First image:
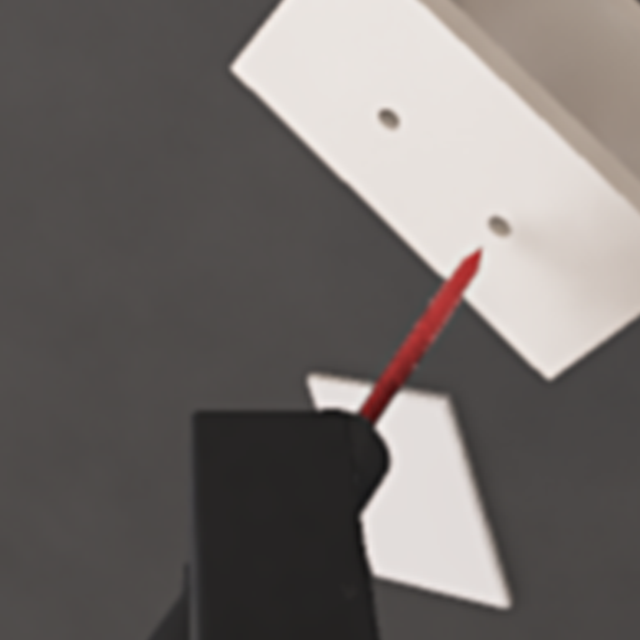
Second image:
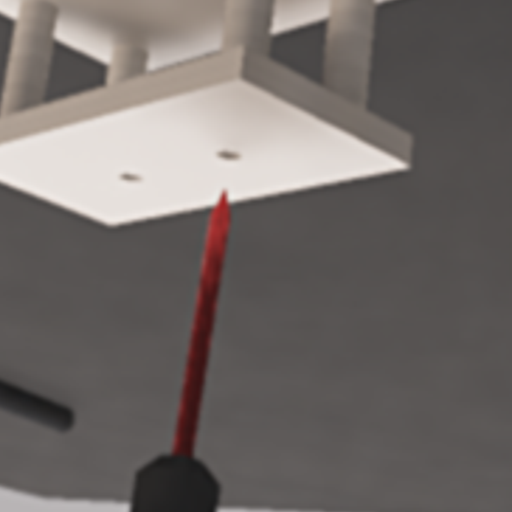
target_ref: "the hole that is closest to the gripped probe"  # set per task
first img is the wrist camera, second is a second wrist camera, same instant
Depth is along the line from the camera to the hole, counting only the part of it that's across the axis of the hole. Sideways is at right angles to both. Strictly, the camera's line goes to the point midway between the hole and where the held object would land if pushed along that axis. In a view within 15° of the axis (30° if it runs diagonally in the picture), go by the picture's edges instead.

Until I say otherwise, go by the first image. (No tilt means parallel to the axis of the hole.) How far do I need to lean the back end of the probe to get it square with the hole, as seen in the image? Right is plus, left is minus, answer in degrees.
-4°
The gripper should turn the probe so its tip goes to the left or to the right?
So the tip goes to the right.
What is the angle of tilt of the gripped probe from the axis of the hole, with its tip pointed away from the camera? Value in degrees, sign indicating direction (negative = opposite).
5
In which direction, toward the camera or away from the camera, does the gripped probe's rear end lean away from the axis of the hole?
Toward
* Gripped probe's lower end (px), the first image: [482, 247]
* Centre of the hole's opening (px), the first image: [499, 226]
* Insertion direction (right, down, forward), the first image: [0.57, -0.46, 0.68]
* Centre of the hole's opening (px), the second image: [228, 155]
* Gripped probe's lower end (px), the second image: [225, 189]
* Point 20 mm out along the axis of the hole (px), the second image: [206, 331]
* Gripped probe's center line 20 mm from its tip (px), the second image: [197, 361]
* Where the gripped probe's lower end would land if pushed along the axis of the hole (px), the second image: [229, 155]
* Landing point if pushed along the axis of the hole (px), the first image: [499, 227]
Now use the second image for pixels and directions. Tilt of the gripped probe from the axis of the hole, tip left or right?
Right
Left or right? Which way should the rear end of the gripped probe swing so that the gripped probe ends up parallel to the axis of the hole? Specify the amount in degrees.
Right, 2°
